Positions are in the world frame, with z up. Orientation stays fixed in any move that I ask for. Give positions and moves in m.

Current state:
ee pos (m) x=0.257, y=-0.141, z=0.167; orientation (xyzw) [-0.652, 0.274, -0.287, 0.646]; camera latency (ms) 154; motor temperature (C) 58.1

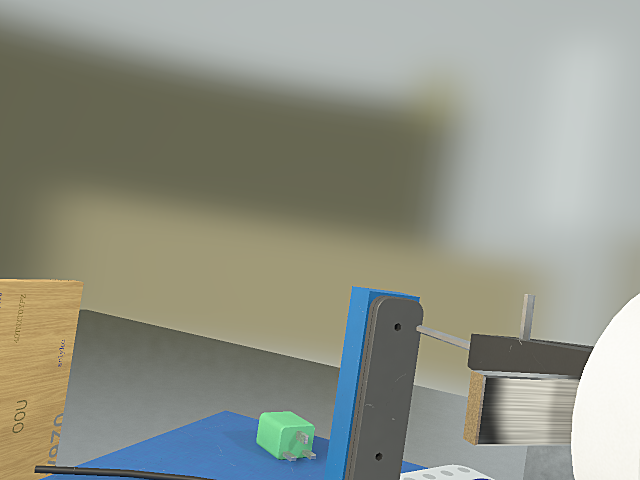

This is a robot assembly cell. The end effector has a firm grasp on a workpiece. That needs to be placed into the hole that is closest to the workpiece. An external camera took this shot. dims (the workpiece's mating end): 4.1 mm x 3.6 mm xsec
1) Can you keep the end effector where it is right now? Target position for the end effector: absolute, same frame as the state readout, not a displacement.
x=0.257, y=-0.141, z=0.167
